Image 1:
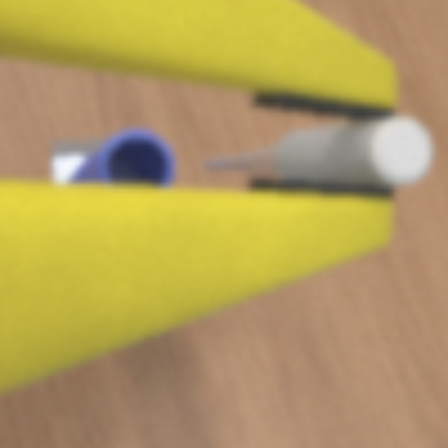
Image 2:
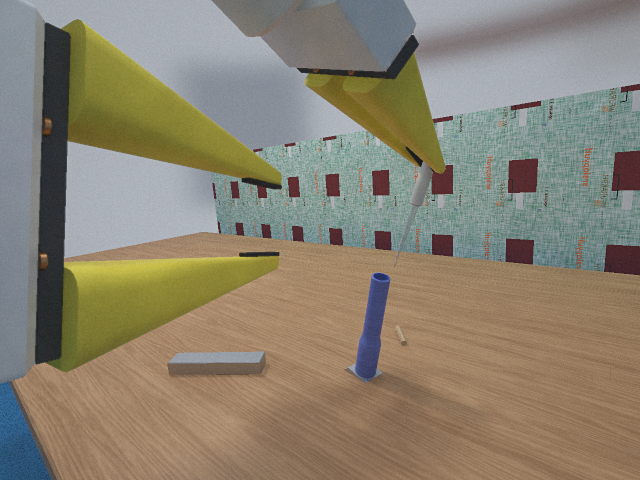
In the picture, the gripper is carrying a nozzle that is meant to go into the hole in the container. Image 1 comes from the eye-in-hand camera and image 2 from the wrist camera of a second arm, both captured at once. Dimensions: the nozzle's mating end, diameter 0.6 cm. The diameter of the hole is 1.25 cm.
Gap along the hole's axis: 6 mm
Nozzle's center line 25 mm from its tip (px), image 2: (403, 239)
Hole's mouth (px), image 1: (137, 166)
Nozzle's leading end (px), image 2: (393, 267)
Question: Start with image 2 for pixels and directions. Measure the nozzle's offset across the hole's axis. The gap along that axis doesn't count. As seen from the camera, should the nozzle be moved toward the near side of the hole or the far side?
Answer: near
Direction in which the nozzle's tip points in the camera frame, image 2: [-0.22, 0.91, 0.35]
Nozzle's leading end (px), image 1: (205, 165)
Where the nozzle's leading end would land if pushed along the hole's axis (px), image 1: (201, 167)
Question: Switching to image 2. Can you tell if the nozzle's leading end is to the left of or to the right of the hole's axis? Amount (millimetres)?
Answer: 9 mm right
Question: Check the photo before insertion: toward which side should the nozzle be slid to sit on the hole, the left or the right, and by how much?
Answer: The left, 9 mm
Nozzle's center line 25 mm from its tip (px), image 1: (244, 162)
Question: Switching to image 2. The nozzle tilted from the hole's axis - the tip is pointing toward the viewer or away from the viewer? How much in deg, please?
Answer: 3 deg toward
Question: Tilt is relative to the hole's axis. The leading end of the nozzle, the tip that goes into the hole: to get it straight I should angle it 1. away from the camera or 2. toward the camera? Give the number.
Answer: 1
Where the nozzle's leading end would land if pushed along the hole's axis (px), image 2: (392, 273)
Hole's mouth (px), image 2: (381, 276)
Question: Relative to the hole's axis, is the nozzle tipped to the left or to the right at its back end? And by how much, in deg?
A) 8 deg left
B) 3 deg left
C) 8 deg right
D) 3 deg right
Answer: C
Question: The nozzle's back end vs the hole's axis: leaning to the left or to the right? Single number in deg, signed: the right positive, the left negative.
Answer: 8
